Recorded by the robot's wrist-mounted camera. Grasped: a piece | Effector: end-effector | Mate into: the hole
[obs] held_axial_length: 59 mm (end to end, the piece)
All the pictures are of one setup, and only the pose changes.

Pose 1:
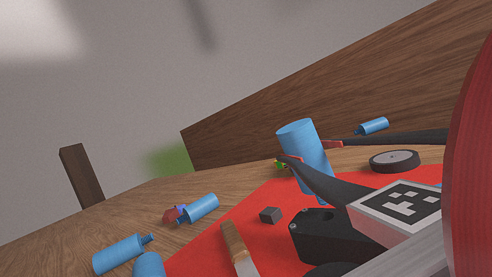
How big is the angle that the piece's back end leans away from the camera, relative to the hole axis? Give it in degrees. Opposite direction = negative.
-6.8

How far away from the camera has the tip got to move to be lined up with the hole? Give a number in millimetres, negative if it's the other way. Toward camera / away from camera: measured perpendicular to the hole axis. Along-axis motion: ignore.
-3.9
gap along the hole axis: 8.4 mm

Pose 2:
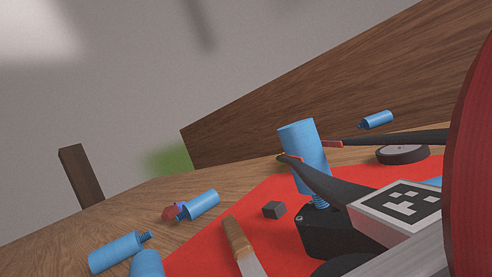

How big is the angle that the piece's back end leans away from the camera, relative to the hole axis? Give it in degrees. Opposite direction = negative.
0.3

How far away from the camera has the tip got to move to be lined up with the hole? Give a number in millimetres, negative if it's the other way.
-6.1
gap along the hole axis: 0.2 mm

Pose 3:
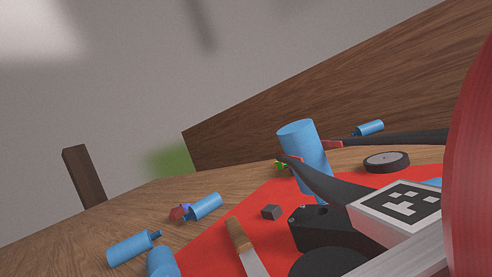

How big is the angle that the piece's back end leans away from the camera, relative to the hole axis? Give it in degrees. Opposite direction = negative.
-9.4

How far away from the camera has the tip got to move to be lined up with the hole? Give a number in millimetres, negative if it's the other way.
11.3
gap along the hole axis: 13.2 mm

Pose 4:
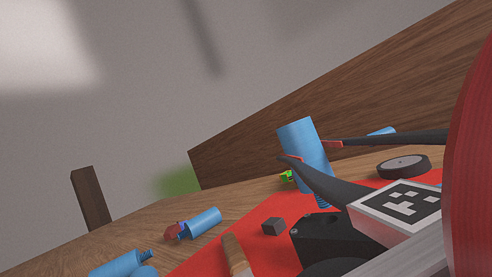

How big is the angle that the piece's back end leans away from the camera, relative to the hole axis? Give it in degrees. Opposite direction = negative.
0.0

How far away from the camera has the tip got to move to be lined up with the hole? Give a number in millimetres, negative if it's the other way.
-3.7
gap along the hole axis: 7.5 mm

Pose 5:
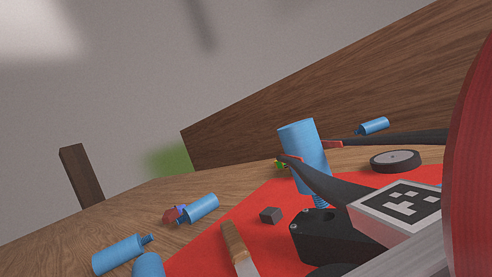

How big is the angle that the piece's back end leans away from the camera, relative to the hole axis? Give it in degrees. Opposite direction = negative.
0.0

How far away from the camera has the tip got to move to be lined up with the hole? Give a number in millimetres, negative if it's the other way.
0.0
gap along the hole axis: 8.5 mm

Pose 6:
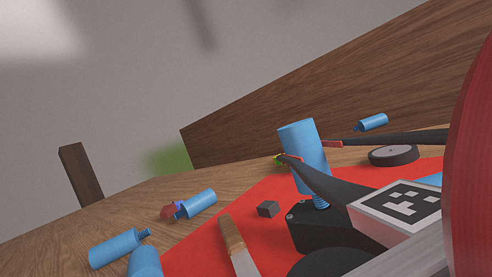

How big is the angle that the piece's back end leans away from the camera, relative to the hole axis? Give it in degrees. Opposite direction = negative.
0.1

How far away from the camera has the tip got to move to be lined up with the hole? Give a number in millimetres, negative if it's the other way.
-0.4
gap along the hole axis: 0.8 mm
